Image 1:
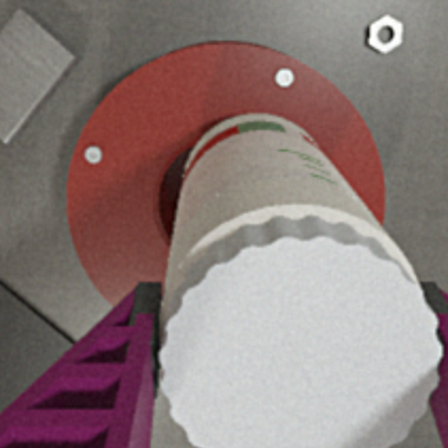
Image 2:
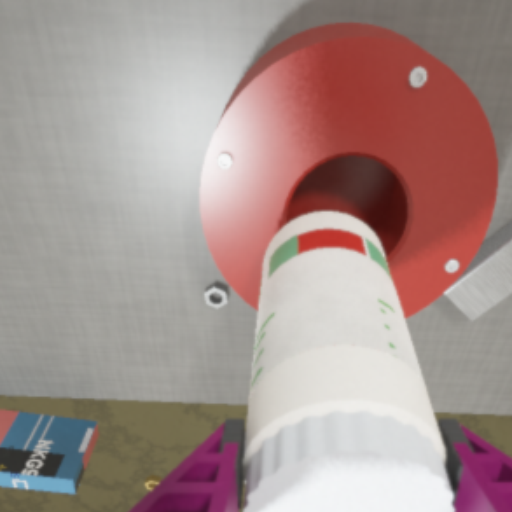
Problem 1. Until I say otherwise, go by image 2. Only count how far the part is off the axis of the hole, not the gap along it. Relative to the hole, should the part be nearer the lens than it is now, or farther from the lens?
Nearer
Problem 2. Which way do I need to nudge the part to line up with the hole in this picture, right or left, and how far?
Right, 13.7 mm
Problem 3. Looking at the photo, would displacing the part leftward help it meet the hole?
No
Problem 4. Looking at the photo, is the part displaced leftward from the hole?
Yes
